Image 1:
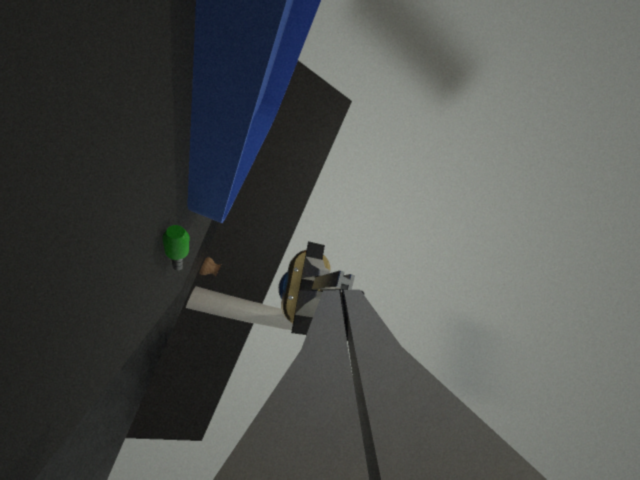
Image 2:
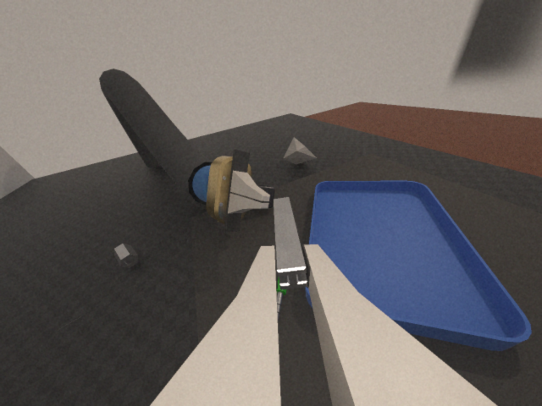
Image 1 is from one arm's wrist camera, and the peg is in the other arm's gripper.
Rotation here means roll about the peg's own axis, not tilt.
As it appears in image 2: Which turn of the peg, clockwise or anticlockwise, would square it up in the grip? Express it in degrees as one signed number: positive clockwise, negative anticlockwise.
7
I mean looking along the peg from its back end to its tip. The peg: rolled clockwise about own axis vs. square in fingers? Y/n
No
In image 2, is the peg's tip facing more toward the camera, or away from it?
Away
